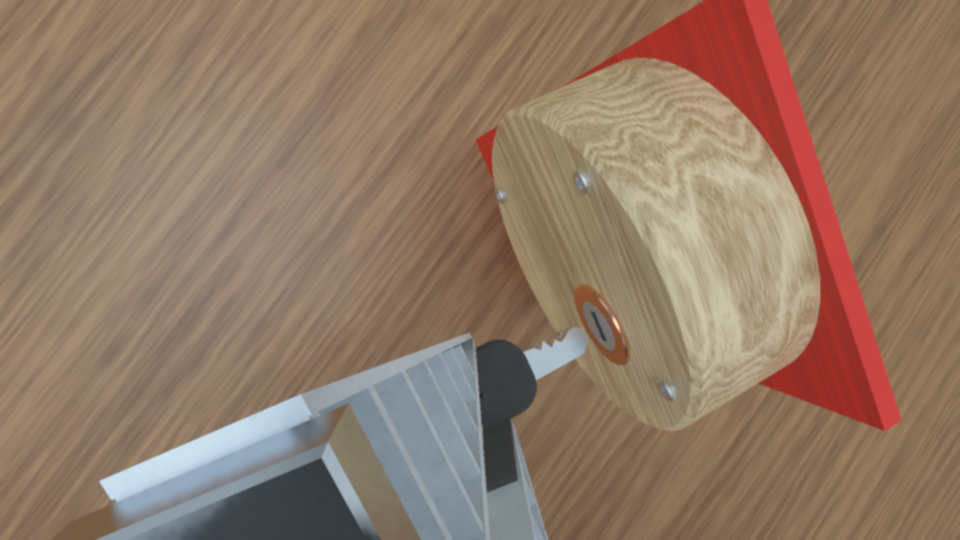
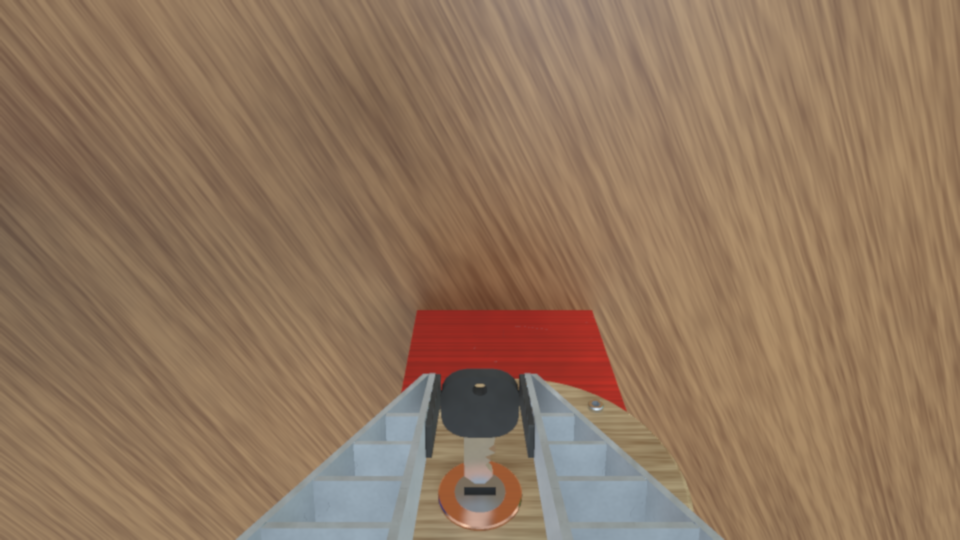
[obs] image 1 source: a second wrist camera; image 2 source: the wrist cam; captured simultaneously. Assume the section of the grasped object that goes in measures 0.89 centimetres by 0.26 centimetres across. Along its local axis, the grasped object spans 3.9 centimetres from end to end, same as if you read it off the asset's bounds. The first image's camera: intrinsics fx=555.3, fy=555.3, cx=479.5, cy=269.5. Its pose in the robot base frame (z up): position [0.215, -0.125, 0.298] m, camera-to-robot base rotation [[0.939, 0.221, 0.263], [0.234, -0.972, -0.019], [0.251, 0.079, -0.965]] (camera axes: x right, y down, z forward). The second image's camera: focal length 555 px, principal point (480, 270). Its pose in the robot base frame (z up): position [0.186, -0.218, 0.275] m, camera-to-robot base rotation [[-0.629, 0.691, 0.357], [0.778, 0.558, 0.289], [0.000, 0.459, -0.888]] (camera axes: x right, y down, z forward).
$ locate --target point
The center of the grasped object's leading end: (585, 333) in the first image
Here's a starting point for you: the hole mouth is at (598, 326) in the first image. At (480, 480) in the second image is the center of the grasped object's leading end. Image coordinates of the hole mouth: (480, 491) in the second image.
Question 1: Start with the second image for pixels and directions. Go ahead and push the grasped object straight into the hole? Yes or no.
Yes. It's lined up and straight, so slide it straight in.
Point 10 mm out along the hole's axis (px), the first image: (567, 343)
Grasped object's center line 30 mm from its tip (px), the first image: (489, 385)
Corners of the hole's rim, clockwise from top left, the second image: (464, 487), (495, 487), (496, 495), (463, 495)
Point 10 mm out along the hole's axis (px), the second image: (480, 466)
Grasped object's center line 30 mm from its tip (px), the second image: (479, 399)
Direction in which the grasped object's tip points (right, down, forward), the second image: [0.00, 0.89, 0.46]
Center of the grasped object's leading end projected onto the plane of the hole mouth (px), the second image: (480, 490)
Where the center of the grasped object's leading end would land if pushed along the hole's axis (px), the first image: (598, 326)
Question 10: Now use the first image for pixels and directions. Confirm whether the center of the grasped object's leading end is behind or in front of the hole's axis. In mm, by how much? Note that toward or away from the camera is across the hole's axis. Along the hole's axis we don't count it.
Behind, 0.1 mm
